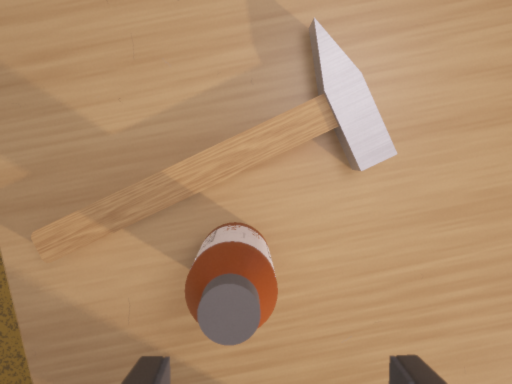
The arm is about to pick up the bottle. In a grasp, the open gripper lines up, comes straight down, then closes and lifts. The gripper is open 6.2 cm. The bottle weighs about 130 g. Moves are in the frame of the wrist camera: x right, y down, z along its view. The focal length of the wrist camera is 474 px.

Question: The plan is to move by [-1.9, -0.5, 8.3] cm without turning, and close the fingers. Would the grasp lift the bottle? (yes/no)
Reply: yes
